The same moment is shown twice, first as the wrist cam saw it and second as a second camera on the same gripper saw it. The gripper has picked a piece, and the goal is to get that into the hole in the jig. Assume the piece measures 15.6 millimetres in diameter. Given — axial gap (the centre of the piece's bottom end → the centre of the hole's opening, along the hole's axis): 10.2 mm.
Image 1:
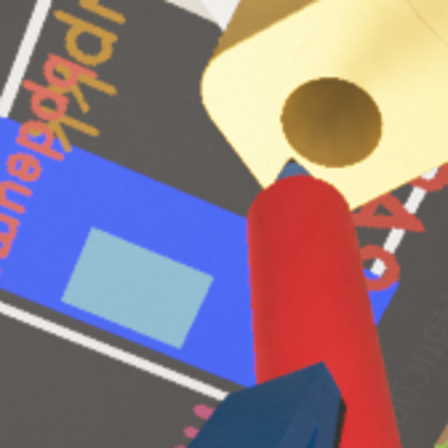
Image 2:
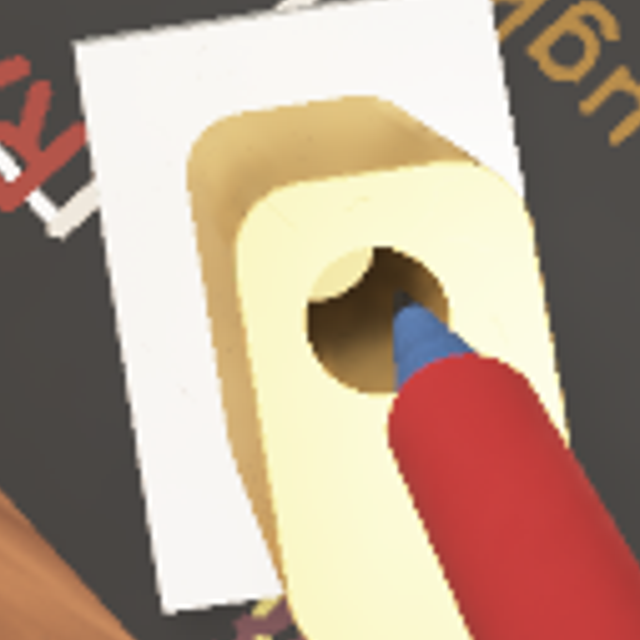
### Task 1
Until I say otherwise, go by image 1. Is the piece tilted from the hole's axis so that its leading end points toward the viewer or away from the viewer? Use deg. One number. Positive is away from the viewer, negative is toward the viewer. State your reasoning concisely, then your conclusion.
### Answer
Leading end at (291, 161)
50 mm back along its center line: (309, 297)
If it were straight, that would be at (227, 343)
The difference has a component of 60.0 px toward the viewer
At about 6.08 px/mm, that's 60.0 / 6.08 = 9.9 mm
Its rear end leans asin(9.9 / 50) = 11° that way, so its leading end points away from the viewer
Answer: 11

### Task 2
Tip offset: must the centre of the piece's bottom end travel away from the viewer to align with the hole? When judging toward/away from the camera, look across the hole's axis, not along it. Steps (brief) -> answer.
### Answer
Image 1: leading end at (291, 161), hole at (331, 123)
Image 2: leading end at (399, 295), hole at (378, 320)
Let g be the gap along the axis, d the offset away from image 1's camera, and s the offset to the right in image 1
s ≈ -4.3 mm
In image 1 it looks 7.9 mm out along the axis: 0.49 g + 0.87 d + 0.01 s = 7.9
In image 2 it looks -0.7 mm out along the axis: 0.31 g - 0.93 d + 0.18 s = -0.7
Solving: g = 10.3 mm, d = 3.3 mm
Answer: no
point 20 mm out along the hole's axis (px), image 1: (312, 183)
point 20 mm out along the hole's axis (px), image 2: (417, 370)
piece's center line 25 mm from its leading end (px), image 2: (463, 423)
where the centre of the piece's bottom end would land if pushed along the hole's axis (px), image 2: (380, 274)
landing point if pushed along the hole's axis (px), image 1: (301, 131)
